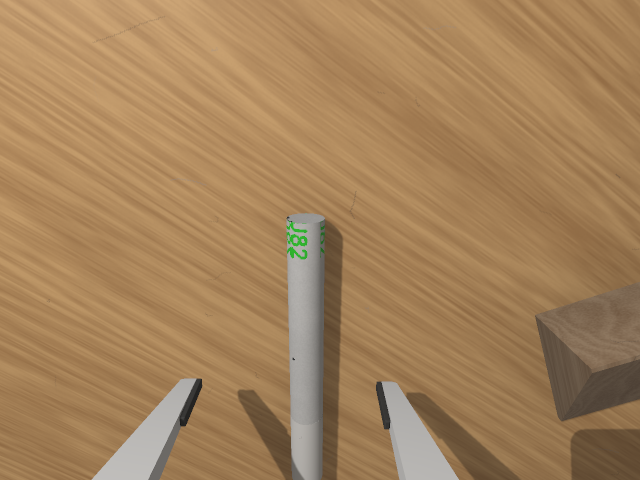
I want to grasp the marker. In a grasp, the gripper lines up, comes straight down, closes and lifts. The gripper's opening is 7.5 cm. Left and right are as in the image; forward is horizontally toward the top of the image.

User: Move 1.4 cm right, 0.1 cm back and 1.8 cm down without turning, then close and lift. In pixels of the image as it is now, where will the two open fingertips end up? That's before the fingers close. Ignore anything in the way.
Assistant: [241, 358] and [398, 360]

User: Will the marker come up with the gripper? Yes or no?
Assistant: Yes

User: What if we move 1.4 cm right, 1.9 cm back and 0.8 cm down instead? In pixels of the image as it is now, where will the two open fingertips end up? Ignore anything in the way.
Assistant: [240, 403] and [400, 406]

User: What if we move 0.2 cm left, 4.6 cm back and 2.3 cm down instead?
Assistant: [220, 426] and [362, 428]

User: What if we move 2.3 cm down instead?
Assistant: [215, 350] and [369, 352]

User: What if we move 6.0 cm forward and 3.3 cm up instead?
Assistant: [152, 288] and [400, 292]
